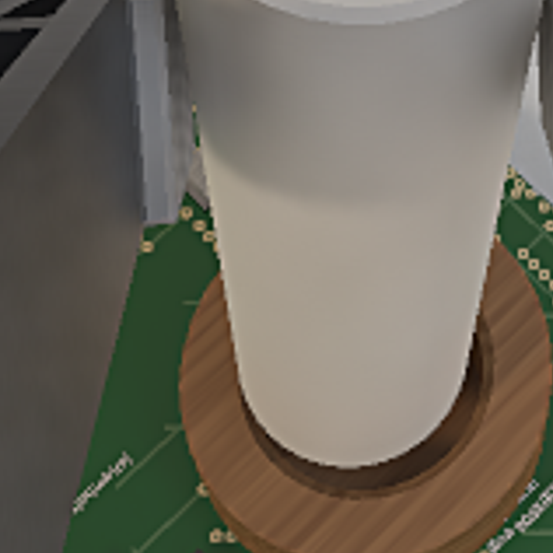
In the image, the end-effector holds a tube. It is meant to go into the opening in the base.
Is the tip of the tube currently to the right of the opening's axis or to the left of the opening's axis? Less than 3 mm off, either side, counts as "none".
none
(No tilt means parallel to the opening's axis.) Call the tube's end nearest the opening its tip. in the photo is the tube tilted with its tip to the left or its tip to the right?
left
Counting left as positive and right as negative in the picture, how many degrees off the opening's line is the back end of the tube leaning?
-2.1°
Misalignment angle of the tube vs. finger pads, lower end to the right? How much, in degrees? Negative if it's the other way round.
-2.3
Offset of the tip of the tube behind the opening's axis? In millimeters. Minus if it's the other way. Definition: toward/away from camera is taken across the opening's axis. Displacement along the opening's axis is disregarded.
1.1
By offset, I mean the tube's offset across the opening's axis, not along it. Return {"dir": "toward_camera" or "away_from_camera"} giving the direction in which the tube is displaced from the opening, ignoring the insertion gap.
{"dir": "away_from_camera"}
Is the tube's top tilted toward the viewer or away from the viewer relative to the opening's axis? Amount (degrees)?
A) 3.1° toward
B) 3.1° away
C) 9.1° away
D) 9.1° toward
A
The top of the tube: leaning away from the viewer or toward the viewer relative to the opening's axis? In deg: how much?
3.1° toward
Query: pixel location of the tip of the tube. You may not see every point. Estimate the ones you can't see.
(353,348)
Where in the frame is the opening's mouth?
(367,367)
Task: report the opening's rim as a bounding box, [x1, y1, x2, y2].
[251, 256, 482, 486]
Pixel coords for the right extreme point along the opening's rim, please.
(481,348)
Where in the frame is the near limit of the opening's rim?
(381,485)
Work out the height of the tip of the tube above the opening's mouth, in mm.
4.8
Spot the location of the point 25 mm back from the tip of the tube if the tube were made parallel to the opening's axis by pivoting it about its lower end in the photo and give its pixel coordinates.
(344,275)
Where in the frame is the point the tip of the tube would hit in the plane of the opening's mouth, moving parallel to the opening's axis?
(355,360)
